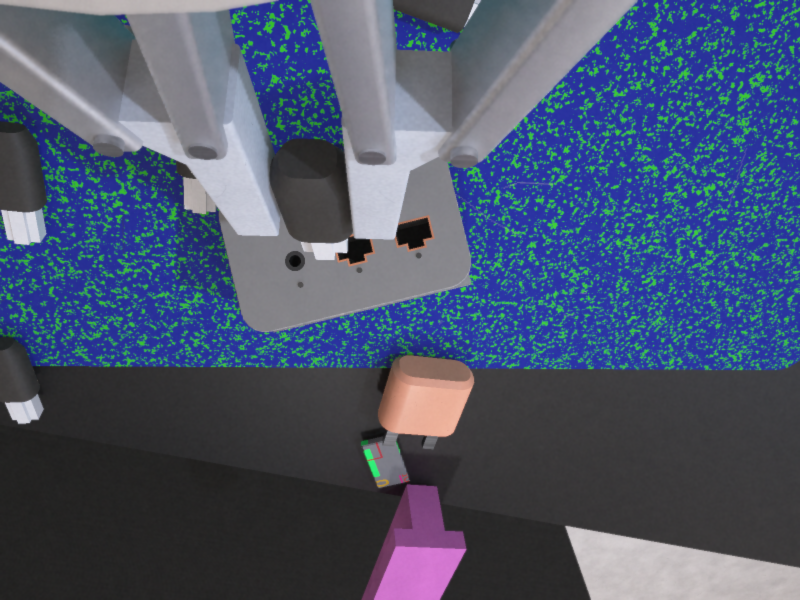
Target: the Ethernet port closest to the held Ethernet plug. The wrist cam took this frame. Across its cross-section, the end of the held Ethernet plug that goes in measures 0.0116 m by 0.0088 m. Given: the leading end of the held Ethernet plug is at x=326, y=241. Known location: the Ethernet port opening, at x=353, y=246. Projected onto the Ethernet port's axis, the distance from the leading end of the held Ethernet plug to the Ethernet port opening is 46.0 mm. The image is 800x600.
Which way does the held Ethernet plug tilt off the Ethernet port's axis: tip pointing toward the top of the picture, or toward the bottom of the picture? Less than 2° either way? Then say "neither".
down
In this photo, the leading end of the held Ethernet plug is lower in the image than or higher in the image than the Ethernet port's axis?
lower
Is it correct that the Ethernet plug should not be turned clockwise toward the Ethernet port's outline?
Yes
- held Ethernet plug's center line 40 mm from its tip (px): x=310, y=171
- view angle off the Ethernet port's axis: 9°
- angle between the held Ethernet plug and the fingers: 0°
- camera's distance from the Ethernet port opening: 21.5 cm
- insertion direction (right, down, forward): [0.05, 0.01, 1.00]
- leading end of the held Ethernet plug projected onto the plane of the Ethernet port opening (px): x=349, y=253
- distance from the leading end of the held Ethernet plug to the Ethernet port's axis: 2.8 mm
